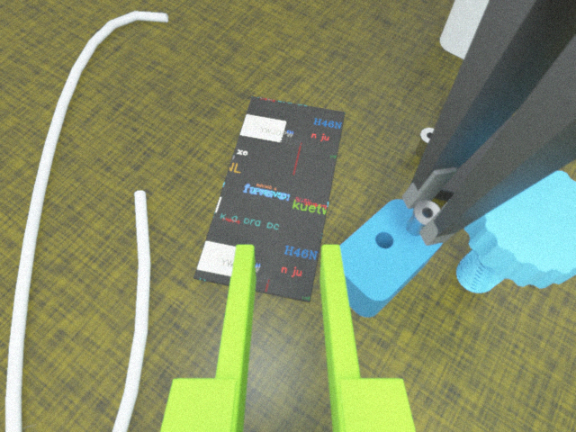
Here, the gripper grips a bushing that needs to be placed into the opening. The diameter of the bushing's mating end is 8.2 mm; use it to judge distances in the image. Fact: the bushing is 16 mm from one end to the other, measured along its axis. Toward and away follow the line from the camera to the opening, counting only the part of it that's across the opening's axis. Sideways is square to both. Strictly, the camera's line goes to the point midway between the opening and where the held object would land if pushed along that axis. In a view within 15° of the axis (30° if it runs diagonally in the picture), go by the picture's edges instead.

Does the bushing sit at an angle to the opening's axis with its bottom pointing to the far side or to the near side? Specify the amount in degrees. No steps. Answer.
far side, 3°
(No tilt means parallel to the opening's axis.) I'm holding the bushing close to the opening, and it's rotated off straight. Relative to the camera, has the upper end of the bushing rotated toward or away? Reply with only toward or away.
toward
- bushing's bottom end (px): (414, 227)
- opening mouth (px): (384, 240)
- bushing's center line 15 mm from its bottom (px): (426, 213)
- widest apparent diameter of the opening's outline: 19 px
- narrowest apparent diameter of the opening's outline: 16 px
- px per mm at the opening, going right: 2.2
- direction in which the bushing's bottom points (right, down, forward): [-0.06, 0.39, 0.92]
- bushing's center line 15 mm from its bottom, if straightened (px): (424, 210)
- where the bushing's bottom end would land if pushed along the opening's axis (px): (405, 242)
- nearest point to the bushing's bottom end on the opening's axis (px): (392, 225)
